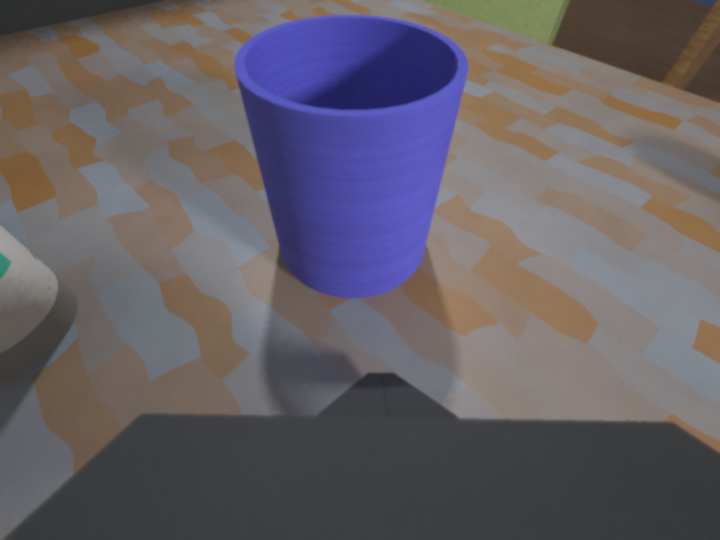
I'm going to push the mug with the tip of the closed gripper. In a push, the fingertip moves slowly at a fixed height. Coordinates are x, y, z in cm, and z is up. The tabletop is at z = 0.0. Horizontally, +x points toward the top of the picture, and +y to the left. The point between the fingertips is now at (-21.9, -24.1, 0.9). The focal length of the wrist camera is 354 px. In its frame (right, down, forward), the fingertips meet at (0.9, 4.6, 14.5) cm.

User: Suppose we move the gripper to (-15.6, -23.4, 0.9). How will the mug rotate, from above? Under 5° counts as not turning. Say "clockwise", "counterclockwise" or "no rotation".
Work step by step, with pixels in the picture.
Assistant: The push goes from (380, 383) to (362, 261).
In the picture, it goes mostly up.
The center of mass is at (353, 172). Projected to the push's height, it's at (353, 219).
The push's line passes through the center of mass.
Pushing up, through the center of mass, slides it with almost no turn.
Answer: no rotation

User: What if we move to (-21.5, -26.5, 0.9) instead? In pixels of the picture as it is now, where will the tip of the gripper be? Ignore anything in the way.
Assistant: (436, 373)
